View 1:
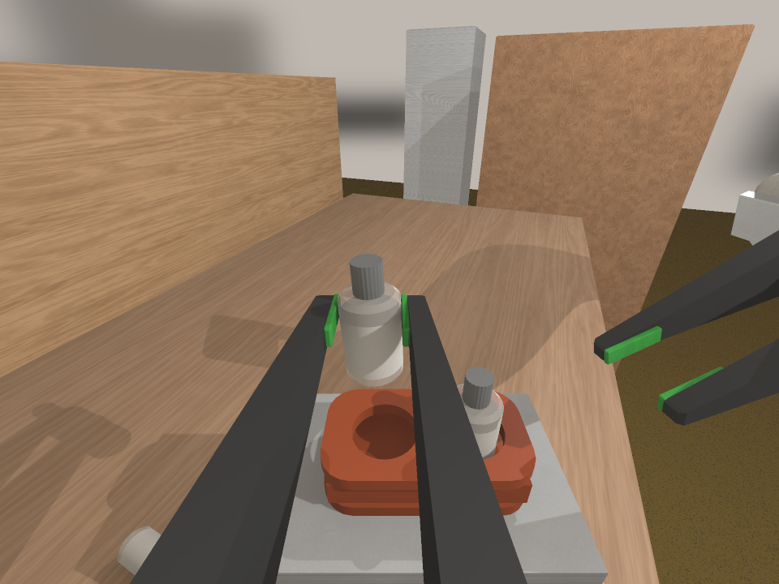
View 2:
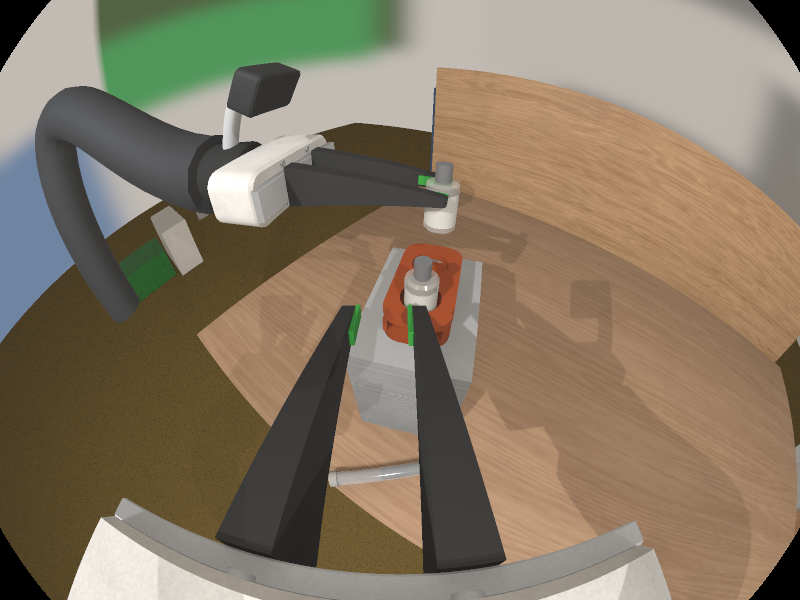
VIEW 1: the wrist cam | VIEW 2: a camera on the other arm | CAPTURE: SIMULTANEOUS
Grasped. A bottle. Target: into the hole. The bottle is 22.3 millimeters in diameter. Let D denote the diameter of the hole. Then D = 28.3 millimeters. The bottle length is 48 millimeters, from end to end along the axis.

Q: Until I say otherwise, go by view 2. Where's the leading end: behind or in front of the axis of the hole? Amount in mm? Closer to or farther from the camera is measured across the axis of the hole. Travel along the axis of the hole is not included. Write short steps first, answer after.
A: View 2: leading end at (438, 228), hole at (430, 263)
View 1: leading end at (375, 370), hole at (384, 429)
Let g be the gap along the axis, d the offset away from view 2's camera, and s the offset to the right in view 2
s ≈ 3.8 mm
In view 2 it looks 26.1 mm out along the axis: 0.79 g + 0.61 d - 0.01 s = 26.1
In view 1 it looks -3.5 mm across the axis (right is positive): -1.0 d - 0.08 s = -3.5
Solving: g = 30.6 mm, d = 3.2 mm
Answer: 3.2 mm behind
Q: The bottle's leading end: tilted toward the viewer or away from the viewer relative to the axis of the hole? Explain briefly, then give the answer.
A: If it were straight, the bottle would be seen about 59° from end-on
It's seen about 62° from end-on
Its upper end leans 62 - 59 = 3° away from the viewer, so its leading end points toward the viewer
Answer: Toward
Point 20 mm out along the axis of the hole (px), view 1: (384, 395)
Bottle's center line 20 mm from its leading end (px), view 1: (371, 328)
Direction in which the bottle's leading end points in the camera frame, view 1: [0.04, 0.87, 0.49]
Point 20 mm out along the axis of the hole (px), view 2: (432, 242)
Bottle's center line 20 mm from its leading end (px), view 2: (441, 202)
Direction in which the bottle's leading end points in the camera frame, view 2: [-0.01, 0.73, 0.68]
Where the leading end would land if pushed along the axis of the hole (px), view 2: (435, 261)
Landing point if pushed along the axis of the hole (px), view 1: (376, 423)
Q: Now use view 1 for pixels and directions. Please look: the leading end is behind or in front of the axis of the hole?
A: Behind
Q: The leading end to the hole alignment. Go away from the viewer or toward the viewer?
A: Toward
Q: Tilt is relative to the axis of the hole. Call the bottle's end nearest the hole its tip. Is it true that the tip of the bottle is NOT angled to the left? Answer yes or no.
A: yes
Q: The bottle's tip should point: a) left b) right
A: a
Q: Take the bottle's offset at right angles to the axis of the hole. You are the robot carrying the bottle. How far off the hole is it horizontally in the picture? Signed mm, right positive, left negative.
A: -3.4 mm
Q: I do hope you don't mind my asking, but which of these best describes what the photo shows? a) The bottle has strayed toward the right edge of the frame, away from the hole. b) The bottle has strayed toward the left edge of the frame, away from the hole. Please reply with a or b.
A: b
